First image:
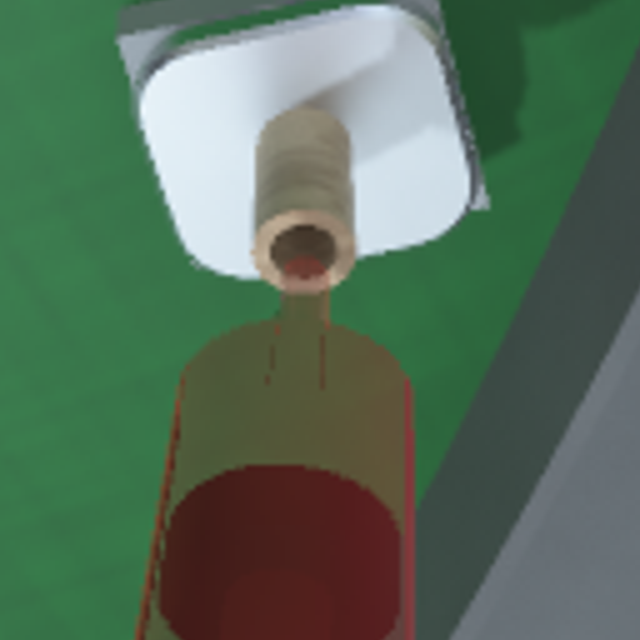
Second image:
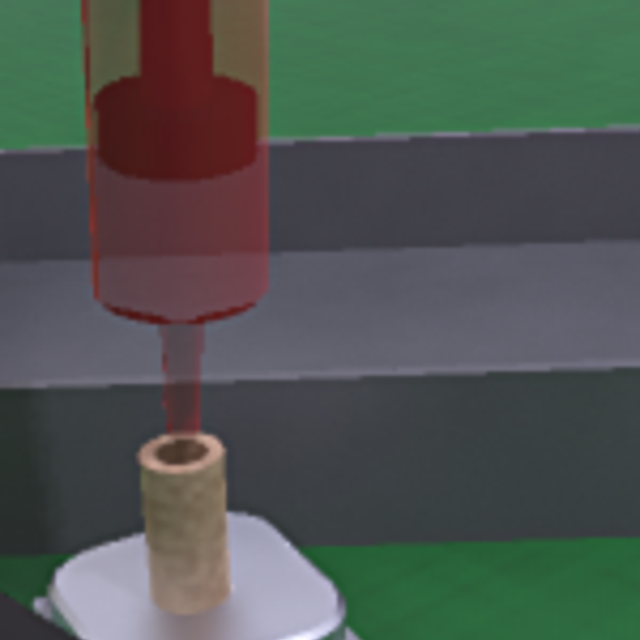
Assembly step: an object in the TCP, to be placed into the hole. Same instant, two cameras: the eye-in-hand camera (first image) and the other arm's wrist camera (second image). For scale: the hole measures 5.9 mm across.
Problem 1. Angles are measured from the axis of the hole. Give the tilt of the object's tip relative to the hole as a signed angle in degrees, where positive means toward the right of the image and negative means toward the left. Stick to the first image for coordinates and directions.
+3°
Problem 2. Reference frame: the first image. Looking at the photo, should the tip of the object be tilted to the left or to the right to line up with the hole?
To the left.
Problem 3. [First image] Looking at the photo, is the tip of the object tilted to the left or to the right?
To the right.
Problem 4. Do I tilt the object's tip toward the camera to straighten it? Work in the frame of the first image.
No.
